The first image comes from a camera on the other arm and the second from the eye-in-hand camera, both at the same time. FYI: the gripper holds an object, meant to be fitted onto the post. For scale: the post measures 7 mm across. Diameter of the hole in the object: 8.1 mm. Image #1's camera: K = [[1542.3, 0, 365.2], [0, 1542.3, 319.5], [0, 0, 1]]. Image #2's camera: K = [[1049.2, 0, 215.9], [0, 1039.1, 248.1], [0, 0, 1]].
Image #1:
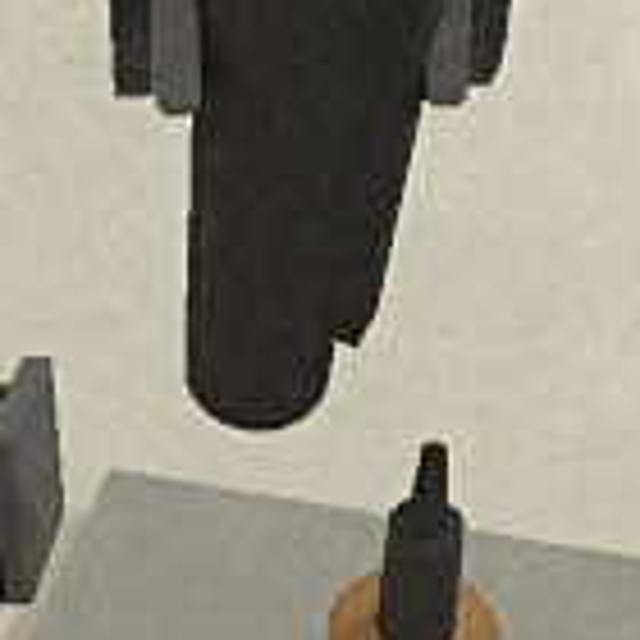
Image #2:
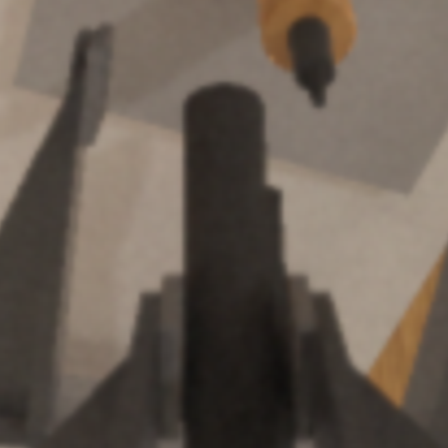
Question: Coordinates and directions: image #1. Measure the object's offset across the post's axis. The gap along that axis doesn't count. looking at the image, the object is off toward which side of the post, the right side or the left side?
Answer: the left side

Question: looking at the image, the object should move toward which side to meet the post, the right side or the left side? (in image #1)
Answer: the right side

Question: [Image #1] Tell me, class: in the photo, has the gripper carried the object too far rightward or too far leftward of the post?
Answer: It has carried it too far leftward.

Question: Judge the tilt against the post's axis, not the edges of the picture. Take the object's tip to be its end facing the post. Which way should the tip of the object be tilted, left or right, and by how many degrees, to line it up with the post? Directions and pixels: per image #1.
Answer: Right, 4 degrees

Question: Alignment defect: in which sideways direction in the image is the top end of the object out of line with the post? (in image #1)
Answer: Right

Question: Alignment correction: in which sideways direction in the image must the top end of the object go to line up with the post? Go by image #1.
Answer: Left

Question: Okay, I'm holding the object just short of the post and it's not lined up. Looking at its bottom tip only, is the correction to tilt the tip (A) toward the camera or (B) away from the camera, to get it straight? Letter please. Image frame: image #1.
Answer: A

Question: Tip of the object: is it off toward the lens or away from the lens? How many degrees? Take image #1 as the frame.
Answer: Away from the lens, 20°
